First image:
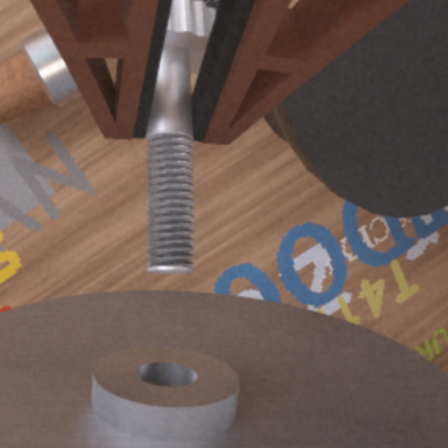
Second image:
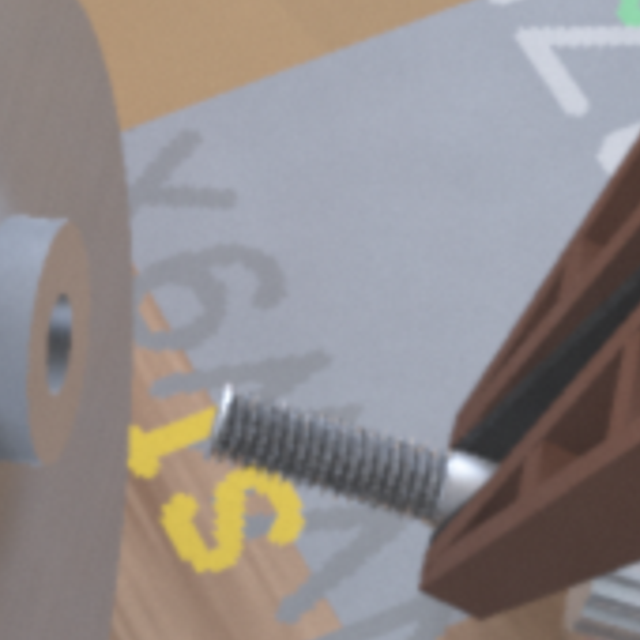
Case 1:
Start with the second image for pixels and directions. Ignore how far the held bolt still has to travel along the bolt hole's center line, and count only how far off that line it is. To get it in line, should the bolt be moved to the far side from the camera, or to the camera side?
To the camera side, 6.0 mm.
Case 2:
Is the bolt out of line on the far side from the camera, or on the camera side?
On the far side from the camera, 6.0 mm.
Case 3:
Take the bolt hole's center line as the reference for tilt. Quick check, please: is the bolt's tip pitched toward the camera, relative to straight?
Yes
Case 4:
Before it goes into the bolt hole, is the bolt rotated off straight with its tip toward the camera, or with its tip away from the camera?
It's rotated with its tip toward the camera.
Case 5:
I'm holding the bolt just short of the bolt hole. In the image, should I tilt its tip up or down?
Down
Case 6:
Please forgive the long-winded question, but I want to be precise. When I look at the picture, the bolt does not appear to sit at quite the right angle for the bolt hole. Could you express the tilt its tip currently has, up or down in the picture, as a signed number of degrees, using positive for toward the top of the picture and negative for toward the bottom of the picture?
+11°
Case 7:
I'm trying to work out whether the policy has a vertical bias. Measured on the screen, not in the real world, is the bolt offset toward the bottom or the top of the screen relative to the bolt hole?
Bottom
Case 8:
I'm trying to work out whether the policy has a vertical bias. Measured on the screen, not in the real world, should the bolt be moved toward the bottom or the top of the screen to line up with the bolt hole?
Top
